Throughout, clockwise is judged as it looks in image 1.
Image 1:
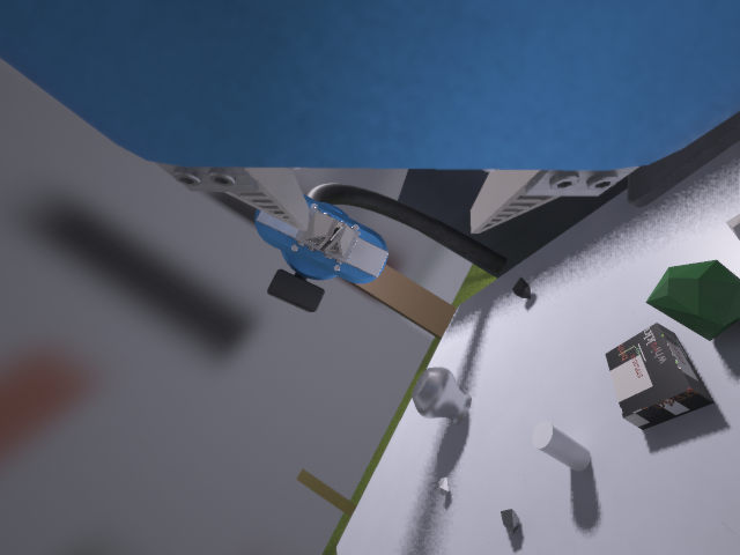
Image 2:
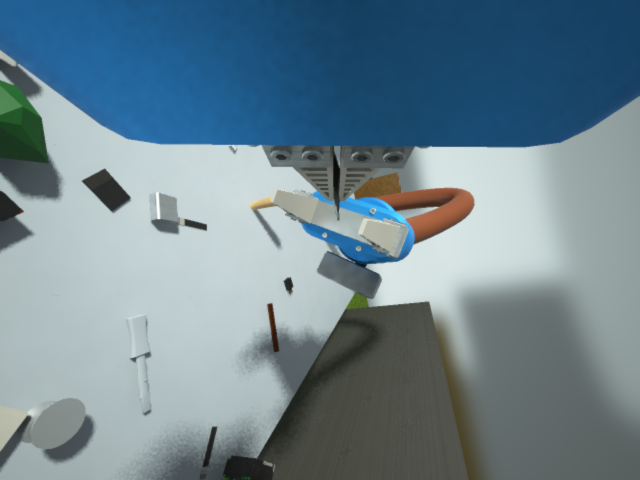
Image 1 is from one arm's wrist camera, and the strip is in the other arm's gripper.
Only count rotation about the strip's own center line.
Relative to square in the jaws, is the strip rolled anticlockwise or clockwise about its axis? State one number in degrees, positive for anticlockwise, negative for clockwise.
-15
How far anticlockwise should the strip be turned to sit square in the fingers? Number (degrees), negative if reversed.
15
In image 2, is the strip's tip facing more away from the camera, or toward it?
away
